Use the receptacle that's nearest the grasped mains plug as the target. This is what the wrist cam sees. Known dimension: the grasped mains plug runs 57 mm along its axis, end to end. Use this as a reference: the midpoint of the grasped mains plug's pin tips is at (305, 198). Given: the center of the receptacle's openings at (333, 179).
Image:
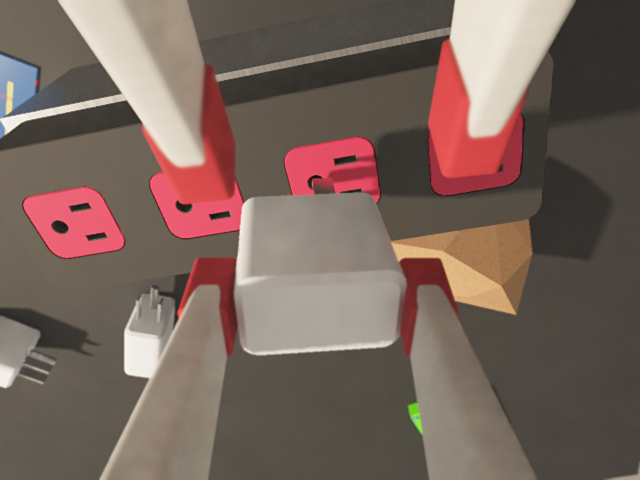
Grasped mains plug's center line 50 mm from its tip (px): (319, 299)
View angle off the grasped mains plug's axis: 28°
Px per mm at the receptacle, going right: 3.0
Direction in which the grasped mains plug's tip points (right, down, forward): [-0.09, -0.55, 0.83]
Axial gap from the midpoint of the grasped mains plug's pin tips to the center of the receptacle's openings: 11.3 mm
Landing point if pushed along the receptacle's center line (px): (306, 181)

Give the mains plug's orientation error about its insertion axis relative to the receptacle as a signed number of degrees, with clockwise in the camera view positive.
11°

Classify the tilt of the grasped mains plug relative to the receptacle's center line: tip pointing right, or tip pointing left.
Left

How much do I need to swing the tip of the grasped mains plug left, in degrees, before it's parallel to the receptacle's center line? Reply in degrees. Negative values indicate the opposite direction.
-5

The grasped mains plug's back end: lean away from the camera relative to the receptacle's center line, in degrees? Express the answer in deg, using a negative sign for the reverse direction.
-3

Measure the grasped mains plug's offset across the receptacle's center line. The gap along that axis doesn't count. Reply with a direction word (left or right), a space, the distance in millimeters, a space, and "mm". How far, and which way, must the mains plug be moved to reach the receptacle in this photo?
right 9.1 mm
